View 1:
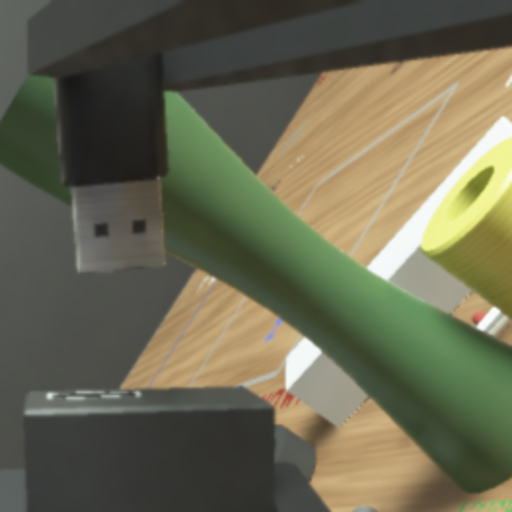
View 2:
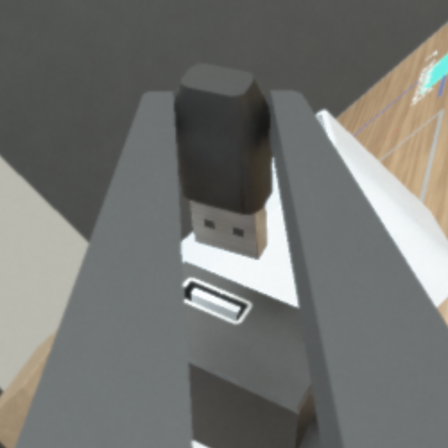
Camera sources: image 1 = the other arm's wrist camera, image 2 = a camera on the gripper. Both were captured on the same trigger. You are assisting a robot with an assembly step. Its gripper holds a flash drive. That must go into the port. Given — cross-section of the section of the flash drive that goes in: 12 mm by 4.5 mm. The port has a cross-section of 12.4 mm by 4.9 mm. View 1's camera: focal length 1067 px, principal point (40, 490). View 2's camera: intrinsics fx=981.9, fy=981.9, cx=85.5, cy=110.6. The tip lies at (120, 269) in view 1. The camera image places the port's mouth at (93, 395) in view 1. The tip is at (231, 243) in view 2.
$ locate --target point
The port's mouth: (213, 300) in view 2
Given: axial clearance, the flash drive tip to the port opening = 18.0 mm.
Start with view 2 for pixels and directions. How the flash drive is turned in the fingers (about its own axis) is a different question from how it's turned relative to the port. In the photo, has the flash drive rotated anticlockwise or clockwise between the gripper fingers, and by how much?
It has rotated 28° clockwise between the fingers.
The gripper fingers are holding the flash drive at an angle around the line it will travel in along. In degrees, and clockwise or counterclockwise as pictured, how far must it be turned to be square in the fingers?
28 degrees, counterclockwise
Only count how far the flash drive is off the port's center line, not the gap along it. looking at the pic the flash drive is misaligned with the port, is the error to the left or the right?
to the right
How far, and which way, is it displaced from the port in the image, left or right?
3.0 mm right
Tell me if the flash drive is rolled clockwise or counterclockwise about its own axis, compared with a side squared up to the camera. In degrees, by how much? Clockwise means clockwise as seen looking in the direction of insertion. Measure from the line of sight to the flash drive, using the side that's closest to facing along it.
27° clockwise
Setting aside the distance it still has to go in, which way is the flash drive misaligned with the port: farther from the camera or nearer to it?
Nearer
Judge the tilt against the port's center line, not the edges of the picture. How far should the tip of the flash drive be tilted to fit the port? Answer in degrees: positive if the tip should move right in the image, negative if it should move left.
-4°
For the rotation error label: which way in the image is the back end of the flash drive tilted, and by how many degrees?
Left, 4°
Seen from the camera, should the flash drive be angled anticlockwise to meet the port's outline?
No
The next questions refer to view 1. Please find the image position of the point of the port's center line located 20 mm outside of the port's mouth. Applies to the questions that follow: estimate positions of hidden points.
(91, 255)
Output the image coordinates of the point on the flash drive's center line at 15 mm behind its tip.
(113, 159)
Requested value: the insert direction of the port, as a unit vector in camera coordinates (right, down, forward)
[0.03, 0.98, 0.21]
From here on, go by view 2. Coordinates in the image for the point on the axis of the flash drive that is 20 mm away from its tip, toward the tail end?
(223, 154)
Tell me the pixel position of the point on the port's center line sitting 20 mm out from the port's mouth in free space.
(214, 221)
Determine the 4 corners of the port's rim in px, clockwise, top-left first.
(190, 279), (249, 304), (237, 322), (177, 296)
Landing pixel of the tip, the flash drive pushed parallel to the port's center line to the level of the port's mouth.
(229, 314)
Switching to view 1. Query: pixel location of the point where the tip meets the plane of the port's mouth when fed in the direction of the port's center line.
(122, 395)
